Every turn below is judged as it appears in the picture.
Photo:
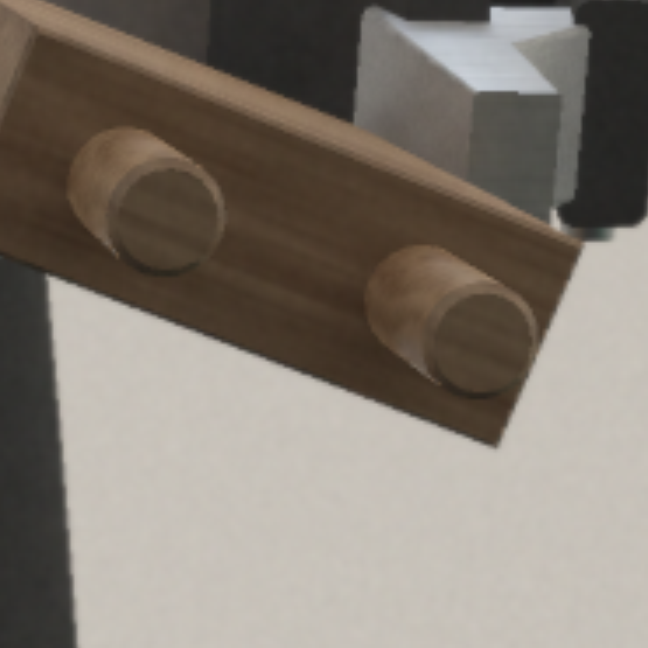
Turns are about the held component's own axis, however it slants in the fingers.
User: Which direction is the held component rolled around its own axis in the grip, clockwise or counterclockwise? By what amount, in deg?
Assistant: clockwise, 21°
